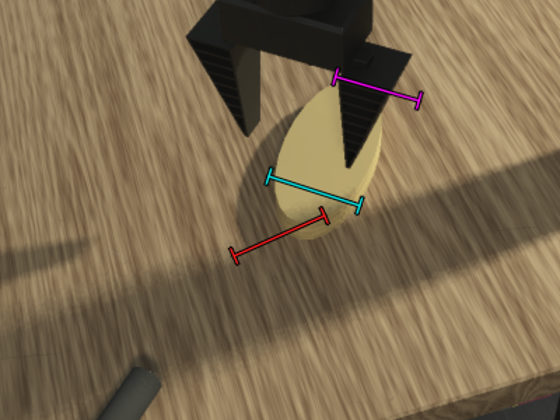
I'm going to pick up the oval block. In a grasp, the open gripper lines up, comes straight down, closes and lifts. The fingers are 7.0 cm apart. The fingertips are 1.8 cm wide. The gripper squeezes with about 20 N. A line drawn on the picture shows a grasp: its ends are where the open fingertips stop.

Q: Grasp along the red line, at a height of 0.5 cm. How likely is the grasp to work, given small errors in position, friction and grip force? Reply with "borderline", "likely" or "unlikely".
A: unlikely
